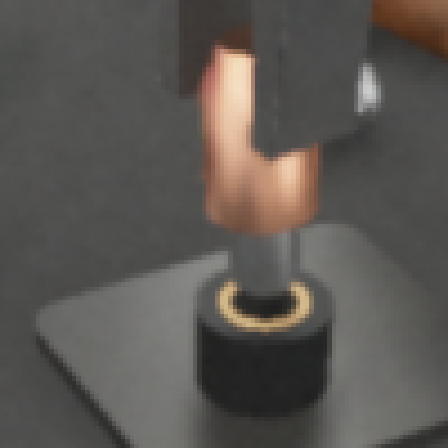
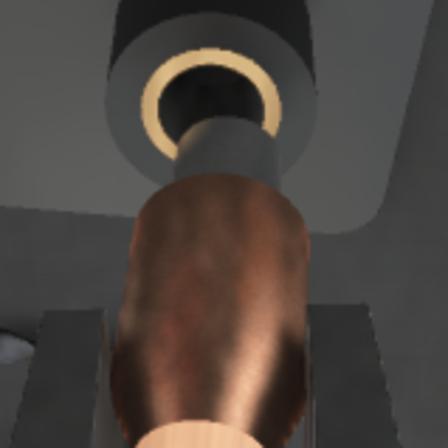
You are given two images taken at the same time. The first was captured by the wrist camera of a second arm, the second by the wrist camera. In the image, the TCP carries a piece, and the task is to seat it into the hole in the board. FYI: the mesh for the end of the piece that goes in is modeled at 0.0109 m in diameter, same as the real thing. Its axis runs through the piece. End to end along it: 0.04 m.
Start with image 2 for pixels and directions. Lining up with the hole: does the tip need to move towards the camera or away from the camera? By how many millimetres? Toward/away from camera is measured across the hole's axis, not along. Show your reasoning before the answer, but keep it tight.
Image 2: tip at (229, 151), hole at (211, 112)
Image 1: tip at (265, 284), hole at (264, 301)
Let g be the gap along the axis, d the offset away from image 2's camera, and s the offset to the right in image 2
s ≈ 2.0 mm
In image 2 it looks 3.8 mm out along the axis: 0.55 g + 0.83 d - 0.01 s = 3.8
In image 1 it looks 2.6 mm out along the axis: 0.82 g - 0.33 d - 0.46 s = 2.6
Solving: g = 4.9 mm, d = 1.4 mm
Final answer: 1.4 mm towards
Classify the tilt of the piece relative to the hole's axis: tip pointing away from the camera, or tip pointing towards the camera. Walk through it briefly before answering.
If it were straight, the piece would be seen about 35° from end-on
It's seen about 37° from end-on
Its tail end leans 37 - 35 = 2° away from the camera, so its tip points towards the camera
Final answer: Towards
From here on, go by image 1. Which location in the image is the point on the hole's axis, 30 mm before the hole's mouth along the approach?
(269, 131)
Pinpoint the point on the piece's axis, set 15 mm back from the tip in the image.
(262, 199)
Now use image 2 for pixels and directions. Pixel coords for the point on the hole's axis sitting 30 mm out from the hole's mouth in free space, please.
(205, 310)
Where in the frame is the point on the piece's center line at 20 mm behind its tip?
(217, 287)
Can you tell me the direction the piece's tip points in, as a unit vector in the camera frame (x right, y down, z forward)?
[0.04, -0.78, 0.62]
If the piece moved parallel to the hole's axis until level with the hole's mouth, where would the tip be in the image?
(229, 124)
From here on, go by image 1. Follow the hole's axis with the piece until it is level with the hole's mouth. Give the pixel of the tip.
(264, 310)
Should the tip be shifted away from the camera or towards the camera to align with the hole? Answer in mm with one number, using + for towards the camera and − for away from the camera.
-2.4
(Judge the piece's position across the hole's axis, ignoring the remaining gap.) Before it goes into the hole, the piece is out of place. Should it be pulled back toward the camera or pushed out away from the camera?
Pushed out
